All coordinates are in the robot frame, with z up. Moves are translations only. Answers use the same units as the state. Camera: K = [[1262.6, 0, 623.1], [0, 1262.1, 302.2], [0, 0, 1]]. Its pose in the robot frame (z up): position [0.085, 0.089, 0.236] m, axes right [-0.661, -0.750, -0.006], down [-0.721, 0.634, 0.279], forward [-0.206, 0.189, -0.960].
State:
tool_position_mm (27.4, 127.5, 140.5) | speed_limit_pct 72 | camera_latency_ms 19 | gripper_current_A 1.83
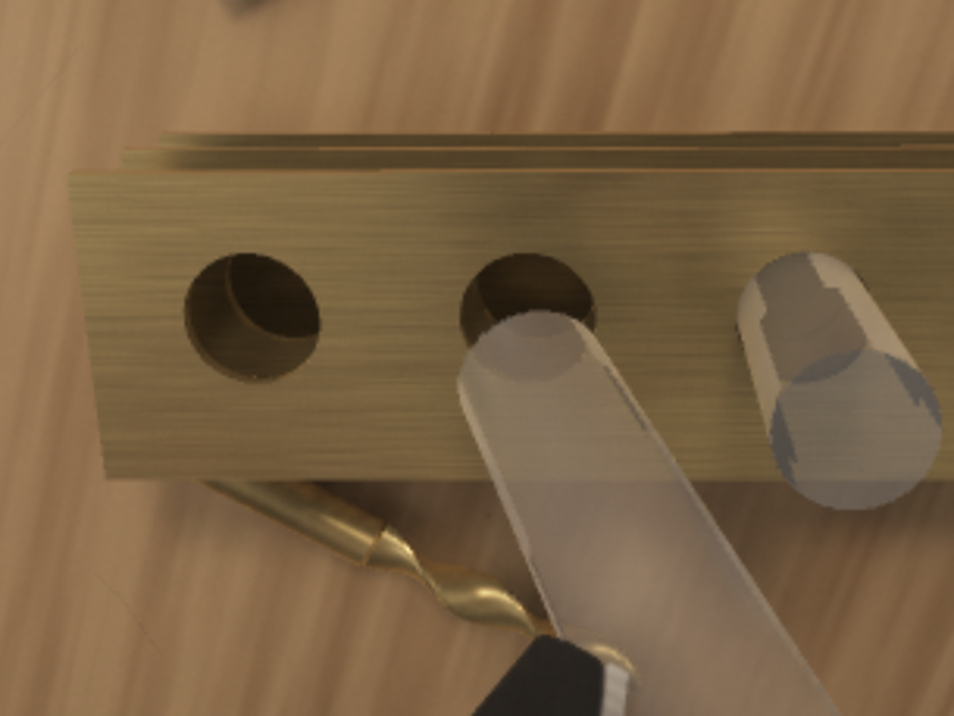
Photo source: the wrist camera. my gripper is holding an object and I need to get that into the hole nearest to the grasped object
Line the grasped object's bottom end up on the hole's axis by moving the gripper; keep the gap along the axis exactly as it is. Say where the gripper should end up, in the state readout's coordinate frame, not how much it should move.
(29.4, 128.4, 140.5)

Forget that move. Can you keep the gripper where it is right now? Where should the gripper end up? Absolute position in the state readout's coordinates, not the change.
(27.4, 127.5, 140.5)
